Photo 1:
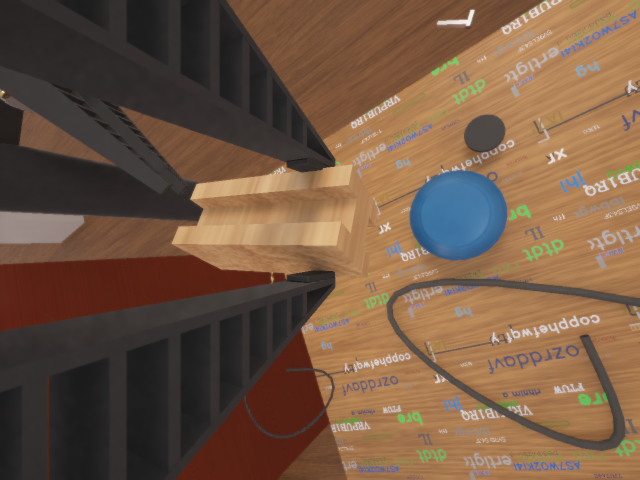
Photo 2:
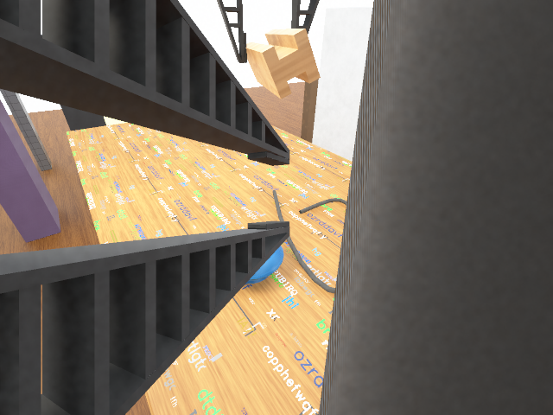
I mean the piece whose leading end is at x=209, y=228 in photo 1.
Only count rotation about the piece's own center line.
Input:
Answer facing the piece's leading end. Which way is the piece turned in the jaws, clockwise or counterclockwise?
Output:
counterclockwise
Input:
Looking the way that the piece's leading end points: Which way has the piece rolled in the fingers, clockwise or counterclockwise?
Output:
clockwise
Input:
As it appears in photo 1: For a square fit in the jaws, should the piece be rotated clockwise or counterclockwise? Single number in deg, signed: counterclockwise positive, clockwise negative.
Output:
25
